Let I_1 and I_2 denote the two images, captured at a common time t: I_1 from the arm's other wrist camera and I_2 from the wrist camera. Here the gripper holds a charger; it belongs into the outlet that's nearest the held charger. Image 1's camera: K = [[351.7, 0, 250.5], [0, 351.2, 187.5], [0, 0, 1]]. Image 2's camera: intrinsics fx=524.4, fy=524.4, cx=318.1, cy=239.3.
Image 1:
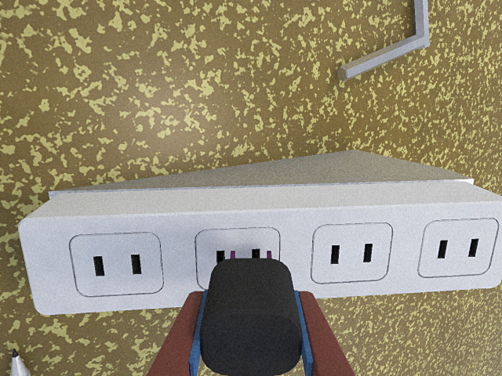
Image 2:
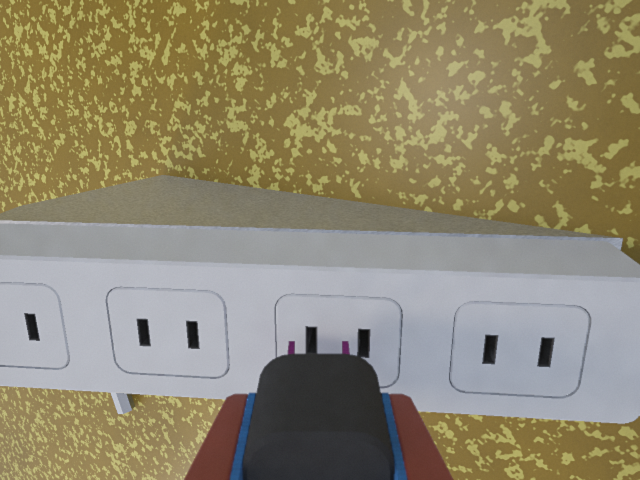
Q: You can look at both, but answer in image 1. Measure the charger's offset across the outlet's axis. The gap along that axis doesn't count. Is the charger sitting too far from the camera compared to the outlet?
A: No

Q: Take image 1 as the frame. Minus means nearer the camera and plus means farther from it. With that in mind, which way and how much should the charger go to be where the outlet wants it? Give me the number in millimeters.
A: +0.9 mm

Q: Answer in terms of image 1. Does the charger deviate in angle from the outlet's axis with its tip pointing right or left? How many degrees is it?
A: Right, 6 degrees

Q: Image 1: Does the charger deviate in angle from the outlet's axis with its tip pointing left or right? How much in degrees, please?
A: Right, 6 degrees
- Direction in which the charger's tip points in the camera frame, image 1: [0.00, -0.30, 0.95]
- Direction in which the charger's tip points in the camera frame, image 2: [0.00, -0.30, 0.95]
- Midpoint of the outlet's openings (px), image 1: (238, 259)
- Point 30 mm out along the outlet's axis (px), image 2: (327, 420)
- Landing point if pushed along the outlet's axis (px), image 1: (250, 254)
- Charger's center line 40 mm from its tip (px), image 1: (251, 337)
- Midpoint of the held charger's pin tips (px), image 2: (318, 352)

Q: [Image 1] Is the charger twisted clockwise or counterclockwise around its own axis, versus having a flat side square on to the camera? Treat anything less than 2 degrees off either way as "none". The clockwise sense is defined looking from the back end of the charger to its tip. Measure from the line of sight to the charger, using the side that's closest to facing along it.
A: none
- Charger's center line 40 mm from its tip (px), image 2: (318, 473)
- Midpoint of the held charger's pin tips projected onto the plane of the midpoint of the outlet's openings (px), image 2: (319, 347)
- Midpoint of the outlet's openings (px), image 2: (337, 342)
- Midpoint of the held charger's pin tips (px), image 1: (251, 258)

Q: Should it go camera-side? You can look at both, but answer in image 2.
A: Yes.

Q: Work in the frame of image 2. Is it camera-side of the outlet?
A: No.
